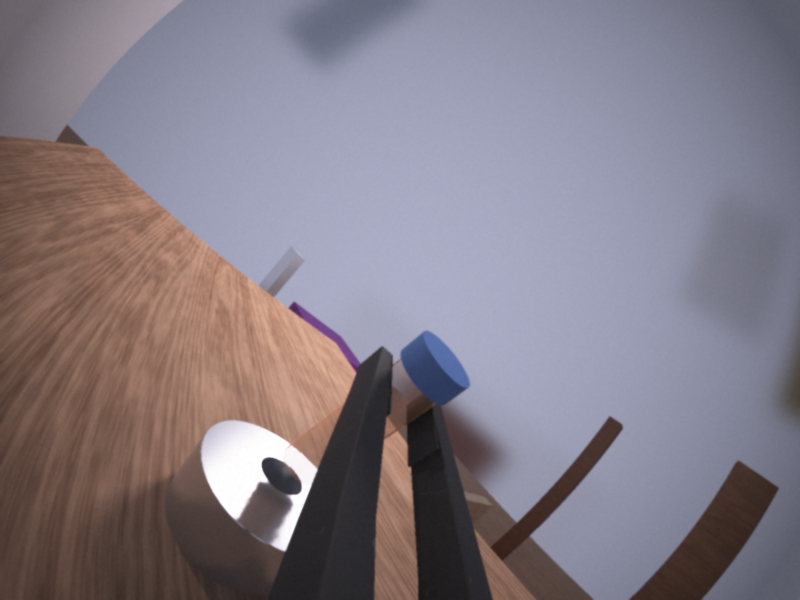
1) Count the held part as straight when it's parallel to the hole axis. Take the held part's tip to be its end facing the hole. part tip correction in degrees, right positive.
9
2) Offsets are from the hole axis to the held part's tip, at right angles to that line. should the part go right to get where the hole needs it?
no
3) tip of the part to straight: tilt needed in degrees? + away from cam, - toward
-17°
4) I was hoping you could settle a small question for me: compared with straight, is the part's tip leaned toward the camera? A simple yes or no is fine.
No
